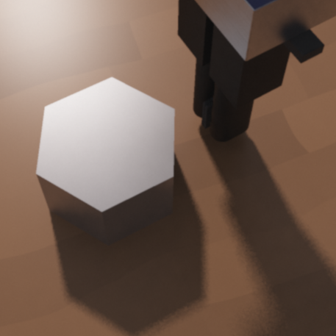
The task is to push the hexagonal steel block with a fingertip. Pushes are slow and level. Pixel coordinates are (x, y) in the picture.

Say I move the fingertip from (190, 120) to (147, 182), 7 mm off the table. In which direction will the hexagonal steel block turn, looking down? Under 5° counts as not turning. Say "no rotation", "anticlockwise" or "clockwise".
clockwise

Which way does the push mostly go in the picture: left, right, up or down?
down
